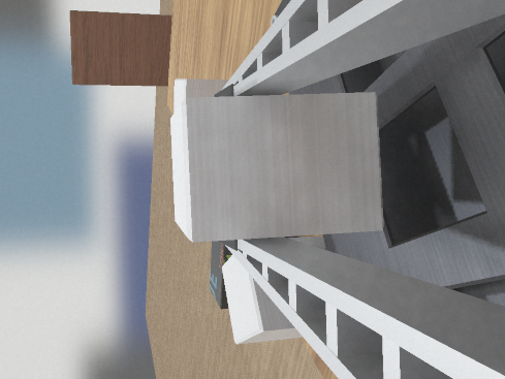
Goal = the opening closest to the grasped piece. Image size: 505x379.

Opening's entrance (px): [409, 171]
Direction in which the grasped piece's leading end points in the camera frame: [0.99, -0.04, 0.09]
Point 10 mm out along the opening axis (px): [383, 171]
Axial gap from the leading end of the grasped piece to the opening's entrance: 19.0 mm
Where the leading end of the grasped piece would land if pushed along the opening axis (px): [397, 161]
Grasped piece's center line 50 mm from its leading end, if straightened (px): [206, 165]
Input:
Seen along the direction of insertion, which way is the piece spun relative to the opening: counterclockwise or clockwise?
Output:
It's spun clockwise.
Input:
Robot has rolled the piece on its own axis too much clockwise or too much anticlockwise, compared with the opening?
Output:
clockwise
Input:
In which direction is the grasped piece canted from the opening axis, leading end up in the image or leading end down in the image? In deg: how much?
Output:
Up, 1°
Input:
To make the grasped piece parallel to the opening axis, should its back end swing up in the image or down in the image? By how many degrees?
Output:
Up, 1°
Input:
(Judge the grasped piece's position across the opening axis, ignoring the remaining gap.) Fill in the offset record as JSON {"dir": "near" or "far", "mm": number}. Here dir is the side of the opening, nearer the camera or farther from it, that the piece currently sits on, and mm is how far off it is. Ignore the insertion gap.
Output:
{"dir": "far", "mm": 5.7}
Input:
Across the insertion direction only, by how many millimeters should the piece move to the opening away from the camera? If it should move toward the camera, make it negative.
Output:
-5.7 mm
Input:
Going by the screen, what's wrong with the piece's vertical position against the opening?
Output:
It's high
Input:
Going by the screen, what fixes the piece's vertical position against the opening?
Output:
Bring it lower
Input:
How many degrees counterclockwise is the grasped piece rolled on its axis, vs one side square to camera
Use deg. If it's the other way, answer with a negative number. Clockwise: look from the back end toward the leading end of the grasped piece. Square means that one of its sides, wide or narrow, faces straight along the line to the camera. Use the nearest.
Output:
0
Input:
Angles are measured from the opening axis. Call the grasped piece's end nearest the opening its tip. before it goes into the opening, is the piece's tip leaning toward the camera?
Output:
yes
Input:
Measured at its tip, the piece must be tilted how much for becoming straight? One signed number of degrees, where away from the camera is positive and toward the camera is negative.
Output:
+6°
